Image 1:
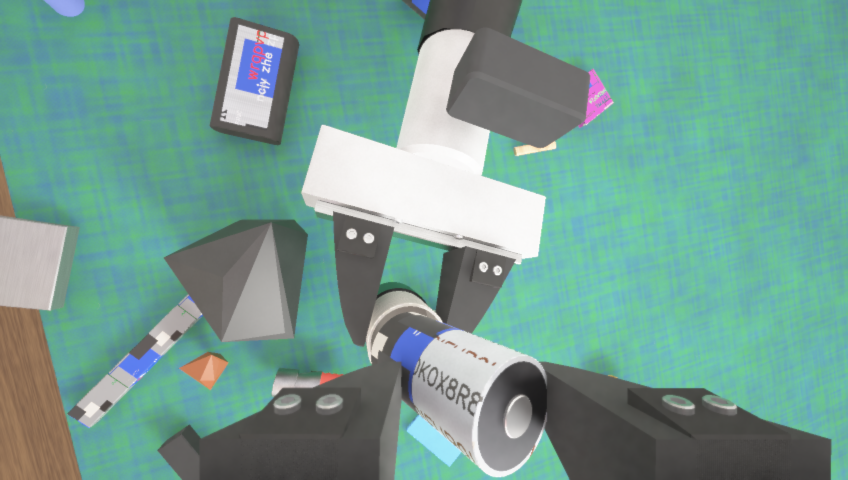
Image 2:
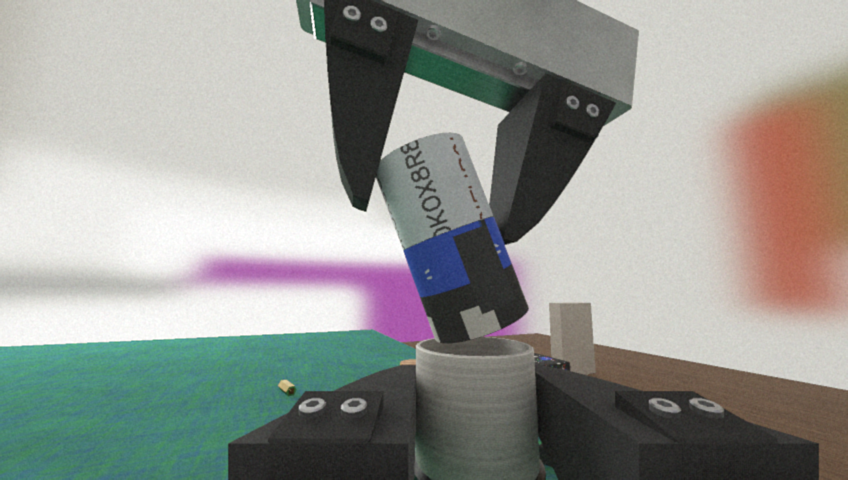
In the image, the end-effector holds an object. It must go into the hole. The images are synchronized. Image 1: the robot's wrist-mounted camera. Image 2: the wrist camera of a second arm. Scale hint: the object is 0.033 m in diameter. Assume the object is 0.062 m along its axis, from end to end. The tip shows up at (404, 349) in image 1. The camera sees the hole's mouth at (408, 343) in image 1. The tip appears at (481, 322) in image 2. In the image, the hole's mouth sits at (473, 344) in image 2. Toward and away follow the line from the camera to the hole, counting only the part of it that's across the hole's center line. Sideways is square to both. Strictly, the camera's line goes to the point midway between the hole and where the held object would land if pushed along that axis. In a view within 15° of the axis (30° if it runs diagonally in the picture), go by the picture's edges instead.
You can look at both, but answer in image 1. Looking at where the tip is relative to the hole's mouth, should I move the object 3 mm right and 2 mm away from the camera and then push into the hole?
Not yet. Swing the object's tail end 19 degrees left and 10 degrees towards the camera, pivoting on its tip. Then make that move, and slide it straight in.
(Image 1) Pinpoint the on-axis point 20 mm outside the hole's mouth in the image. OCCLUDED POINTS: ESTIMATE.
(417, 360)
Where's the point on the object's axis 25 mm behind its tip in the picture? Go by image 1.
(438, 369)
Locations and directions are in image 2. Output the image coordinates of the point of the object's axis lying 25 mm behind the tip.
(455, 253)
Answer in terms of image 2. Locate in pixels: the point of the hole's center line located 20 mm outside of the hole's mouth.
(471, 284)
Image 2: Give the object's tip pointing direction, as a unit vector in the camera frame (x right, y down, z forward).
[0.35, 0.94, -0.06]
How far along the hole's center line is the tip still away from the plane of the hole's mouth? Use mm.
7 mm
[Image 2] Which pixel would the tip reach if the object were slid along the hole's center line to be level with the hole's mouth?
(481, 344)
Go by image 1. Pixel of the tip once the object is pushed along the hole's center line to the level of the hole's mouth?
(402, 343)
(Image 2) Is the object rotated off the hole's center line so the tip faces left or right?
Right
